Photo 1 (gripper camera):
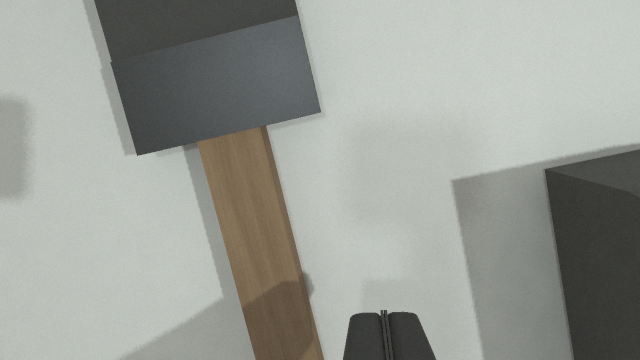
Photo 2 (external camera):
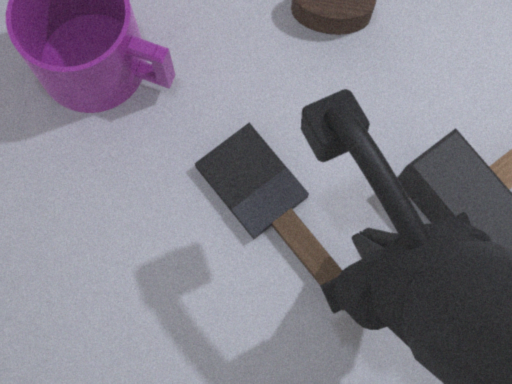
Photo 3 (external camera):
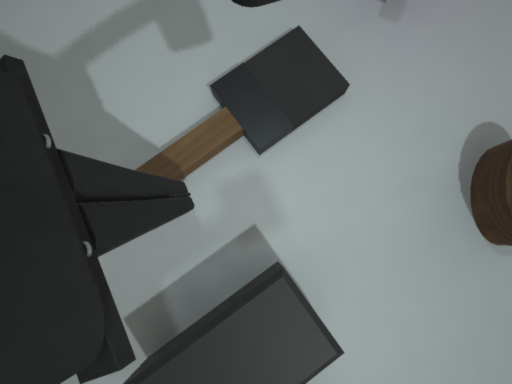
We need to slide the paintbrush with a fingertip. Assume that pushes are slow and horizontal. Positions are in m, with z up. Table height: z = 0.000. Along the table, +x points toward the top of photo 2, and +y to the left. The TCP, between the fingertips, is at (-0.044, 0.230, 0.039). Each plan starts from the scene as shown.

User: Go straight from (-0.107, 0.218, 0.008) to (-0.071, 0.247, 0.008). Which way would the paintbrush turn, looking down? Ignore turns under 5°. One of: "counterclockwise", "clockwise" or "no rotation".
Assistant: no rotation

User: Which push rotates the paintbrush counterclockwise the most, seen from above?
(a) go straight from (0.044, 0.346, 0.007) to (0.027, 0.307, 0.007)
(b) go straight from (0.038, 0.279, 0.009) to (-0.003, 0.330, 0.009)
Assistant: (b)

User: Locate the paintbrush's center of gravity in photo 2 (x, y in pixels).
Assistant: (273, 207)

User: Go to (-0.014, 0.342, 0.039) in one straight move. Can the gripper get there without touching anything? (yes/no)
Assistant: yes

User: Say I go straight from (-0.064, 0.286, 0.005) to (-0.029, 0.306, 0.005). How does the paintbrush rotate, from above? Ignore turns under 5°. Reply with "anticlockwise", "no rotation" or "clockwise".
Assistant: clockwise

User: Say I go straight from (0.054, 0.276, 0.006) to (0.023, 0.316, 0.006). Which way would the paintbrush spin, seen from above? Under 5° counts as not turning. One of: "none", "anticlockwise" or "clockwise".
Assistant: anticlockwise

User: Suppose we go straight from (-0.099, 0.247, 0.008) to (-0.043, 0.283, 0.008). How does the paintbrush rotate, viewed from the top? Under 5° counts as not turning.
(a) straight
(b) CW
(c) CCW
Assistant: a

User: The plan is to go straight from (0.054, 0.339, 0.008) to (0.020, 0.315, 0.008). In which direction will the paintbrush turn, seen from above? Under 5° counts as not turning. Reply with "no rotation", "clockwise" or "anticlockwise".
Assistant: no rotation
